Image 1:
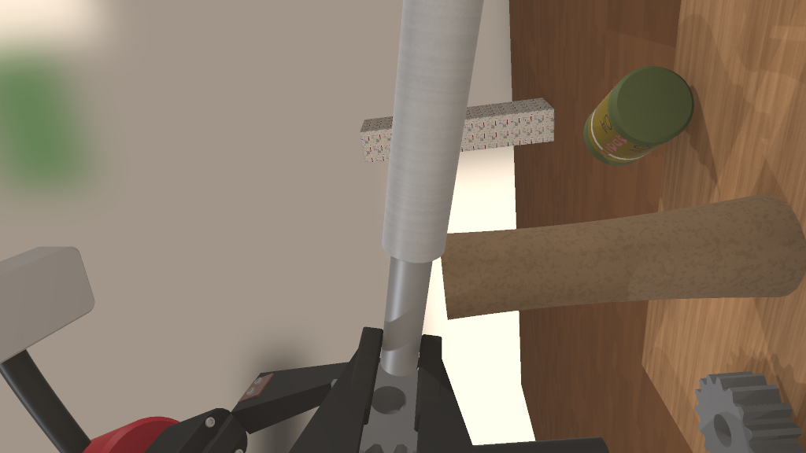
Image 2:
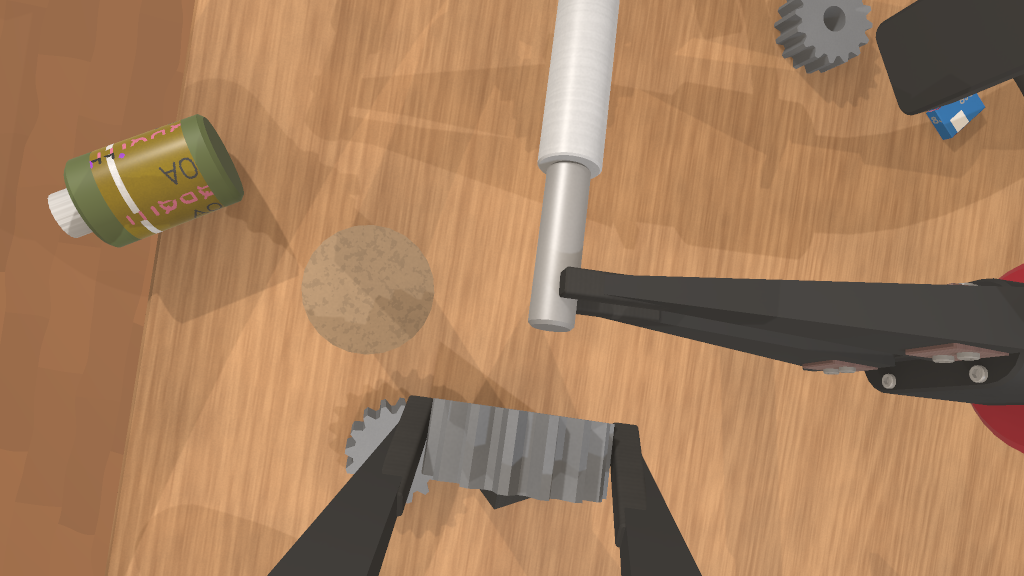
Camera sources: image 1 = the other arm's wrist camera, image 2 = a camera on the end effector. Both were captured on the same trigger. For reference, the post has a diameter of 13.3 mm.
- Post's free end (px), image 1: (398, 364)
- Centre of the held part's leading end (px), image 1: (388, 399)
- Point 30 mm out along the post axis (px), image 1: (391, 422)
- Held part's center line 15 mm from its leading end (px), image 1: (387, 426)
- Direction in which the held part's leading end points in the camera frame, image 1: [0.05, -0.88, -0.47]
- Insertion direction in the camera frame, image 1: [0.10, -0.88, -0.47]
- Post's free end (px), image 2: (550, 328)
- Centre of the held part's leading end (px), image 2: (523, 410)
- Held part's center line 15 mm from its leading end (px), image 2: (515, 467)
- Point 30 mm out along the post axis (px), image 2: (538, 436)
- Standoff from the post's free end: 24 mm
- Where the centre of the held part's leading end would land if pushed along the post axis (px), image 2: (533, 323)
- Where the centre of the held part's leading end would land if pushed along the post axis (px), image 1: (393, 353)

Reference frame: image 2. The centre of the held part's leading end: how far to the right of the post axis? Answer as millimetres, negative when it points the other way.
-5

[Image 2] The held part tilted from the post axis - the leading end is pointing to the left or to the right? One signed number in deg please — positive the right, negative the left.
1

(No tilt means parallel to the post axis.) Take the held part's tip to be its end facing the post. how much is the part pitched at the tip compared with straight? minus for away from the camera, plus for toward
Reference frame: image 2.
+3°

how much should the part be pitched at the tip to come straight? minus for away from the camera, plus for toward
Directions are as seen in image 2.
-3°

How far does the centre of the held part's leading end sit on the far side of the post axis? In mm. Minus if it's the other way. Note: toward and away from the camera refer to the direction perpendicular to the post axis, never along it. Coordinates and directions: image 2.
-3

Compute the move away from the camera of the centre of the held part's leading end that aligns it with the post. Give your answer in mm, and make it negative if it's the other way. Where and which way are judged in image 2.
3
